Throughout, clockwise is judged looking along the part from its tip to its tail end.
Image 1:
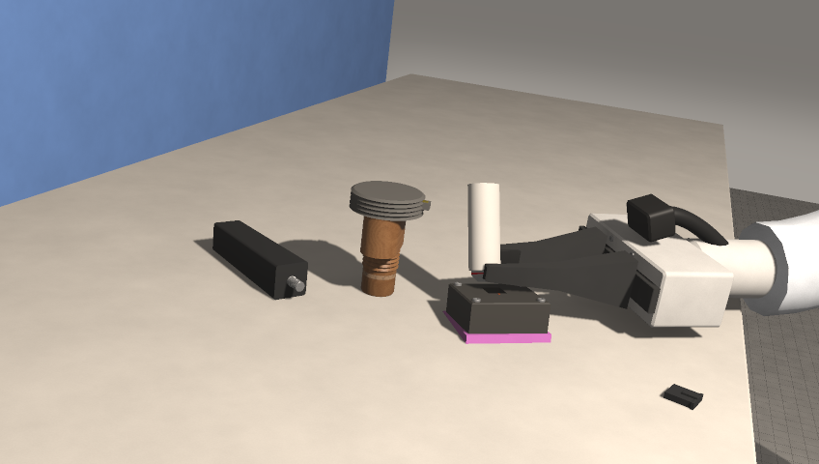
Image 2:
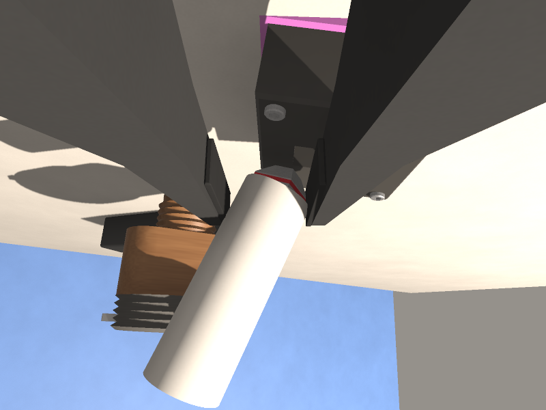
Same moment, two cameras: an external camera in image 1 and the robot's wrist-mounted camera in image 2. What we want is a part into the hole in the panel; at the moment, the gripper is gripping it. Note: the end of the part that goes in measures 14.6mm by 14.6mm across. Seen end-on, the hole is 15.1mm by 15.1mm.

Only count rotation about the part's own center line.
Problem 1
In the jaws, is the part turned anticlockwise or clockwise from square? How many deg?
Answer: Clockwise, 28°
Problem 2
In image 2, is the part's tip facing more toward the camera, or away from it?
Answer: Away
